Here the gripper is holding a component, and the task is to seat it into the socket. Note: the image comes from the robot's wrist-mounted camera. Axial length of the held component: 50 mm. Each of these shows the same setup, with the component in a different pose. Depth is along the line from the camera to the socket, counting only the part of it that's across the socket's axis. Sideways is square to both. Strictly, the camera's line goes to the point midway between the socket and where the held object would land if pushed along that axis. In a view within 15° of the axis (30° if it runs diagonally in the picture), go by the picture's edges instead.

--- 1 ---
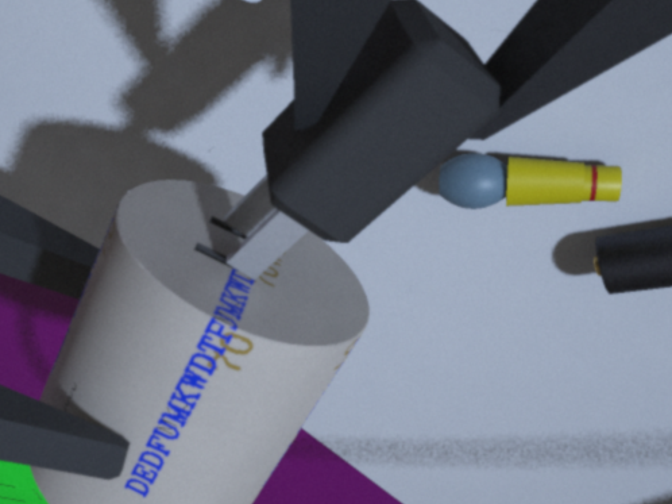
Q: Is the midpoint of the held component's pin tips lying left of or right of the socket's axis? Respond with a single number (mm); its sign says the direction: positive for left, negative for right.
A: -3.0
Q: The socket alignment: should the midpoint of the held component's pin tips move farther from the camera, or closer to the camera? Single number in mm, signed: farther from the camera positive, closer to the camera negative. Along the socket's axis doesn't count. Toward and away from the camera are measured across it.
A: 3.1
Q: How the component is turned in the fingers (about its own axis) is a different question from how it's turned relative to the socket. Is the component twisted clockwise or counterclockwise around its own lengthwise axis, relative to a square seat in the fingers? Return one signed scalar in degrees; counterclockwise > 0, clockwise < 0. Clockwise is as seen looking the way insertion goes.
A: -3.6
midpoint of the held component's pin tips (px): (237, 248)
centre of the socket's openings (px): (222, 241)

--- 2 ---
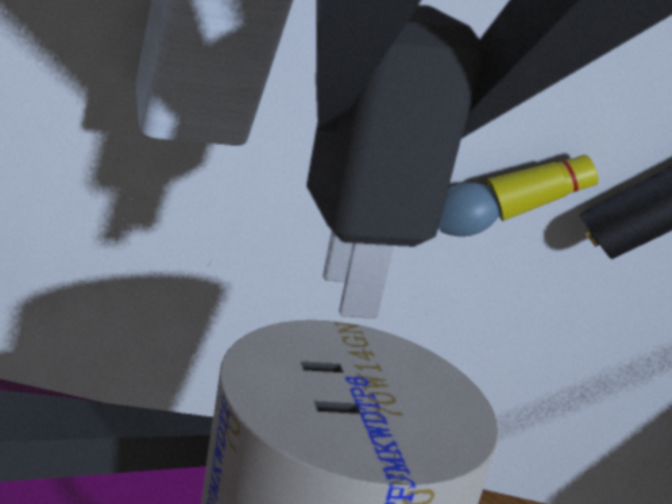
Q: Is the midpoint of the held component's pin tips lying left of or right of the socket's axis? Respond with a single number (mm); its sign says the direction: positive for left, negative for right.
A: 0.0
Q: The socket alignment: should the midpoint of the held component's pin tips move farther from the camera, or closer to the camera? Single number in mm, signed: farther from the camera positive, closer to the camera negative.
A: 0.0
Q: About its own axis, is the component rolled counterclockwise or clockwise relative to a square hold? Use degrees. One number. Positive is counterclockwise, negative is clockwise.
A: 0.0
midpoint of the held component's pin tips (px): (348, 297)
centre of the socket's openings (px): (329, 386)

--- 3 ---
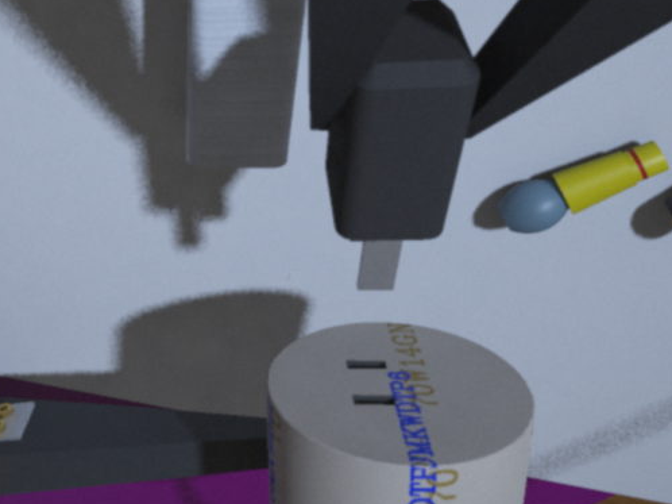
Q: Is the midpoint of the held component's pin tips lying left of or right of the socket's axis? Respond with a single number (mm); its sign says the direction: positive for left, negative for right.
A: 0.7
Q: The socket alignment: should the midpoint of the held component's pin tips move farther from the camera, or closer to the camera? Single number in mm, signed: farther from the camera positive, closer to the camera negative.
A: 1.5
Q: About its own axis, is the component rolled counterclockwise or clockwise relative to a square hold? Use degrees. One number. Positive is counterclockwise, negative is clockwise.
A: -3.2
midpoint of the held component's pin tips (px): (369, 263)
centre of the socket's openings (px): (370, 381)

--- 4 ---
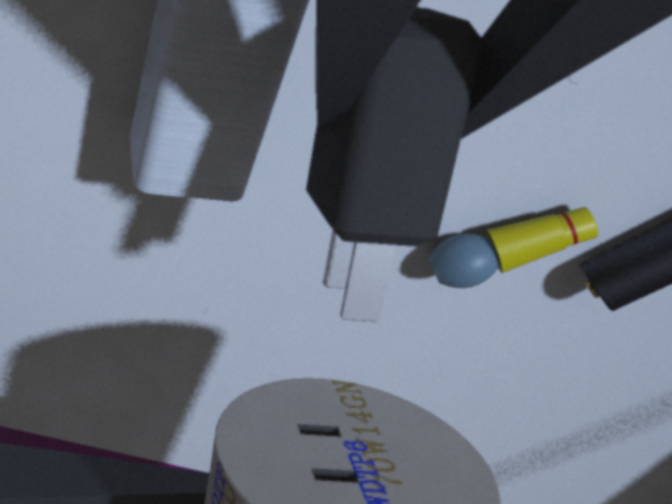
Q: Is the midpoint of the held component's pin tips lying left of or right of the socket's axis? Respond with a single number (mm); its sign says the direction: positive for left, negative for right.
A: 1.6
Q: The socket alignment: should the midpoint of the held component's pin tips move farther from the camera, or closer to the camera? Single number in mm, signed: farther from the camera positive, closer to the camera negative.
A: -5.0
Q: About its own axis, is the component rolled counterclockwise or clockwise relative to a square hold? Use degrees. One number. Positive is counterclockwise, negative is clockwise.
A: 0.0
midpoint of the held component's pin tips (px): (349, 303)
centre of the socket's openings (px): (326, 452)

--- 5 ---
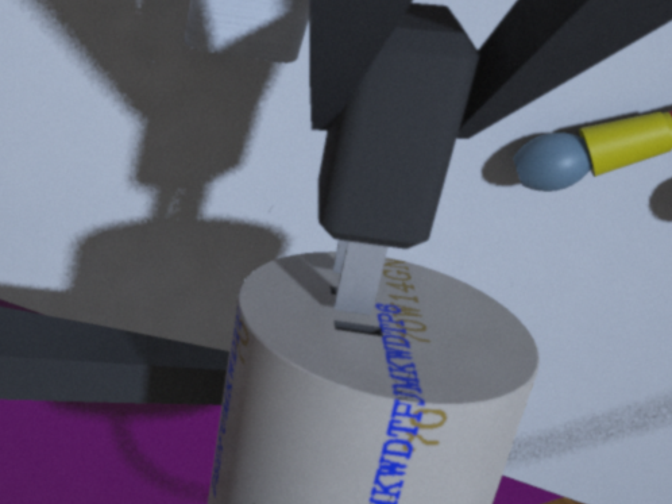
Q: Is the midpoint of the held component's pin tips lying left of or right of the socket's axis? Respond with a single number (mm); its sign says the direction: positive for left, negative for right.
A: 1.4
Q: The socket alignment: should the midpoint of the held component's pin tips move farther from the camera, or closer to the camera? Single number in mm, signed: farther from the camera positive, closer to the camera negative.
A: -3.3
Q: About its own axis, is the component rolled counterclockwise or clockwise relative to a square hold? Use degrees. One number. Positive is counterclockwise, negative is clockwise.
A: -11.3
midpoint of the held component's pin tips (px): (350, 292)
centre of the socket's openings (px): (355, 310)

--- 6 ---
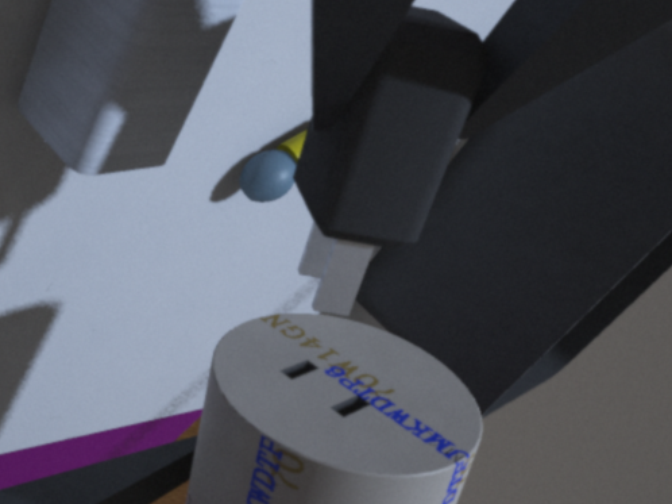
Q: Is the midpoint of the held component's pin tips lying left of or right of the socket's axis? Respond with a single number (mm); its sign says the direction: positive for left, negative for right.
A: 4.6
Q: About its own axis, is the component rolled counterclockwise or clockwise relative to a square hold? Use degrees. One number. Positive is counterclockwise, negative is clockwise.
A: -0.1
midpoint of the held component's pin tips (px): (321, 293)
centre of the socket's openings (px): (324, 387)

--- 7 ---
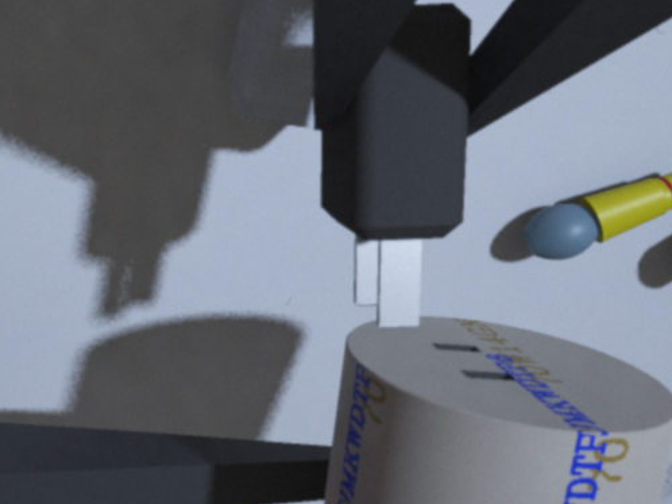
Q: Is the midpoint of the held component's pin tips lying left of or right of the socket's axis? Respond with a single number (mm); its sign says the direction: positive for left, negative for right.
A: 14.6
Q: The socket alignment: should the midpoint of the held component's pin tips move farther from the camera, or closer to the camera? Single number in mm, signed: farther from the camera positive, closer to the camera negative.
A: 6.8
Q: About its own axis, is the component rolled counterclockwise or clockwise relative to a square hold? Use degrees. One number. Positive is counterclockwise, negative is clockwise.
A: -0.1
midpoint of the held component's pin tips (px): (384, 315)
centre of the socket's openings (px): (471, 360)

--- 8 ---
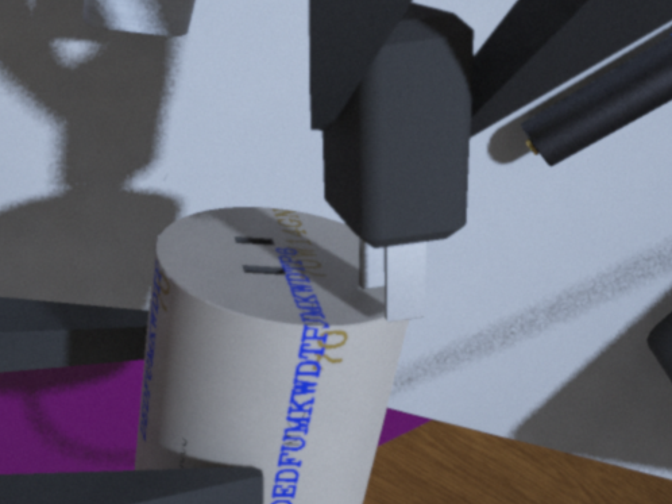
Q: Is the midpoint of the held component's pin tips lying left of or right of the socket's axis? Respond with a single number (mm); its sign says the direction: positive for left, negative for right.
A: -24.9
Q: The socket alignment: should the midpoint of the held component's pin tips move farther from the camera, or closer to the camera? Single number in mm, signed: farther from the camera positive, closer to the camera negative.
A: 11.6
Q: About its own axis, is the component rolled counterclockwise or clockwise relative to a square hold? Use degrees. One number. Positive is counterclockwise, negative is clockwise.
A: 3.6
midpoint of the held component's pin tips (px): (390, 302)
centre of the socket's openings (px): (258, 254)
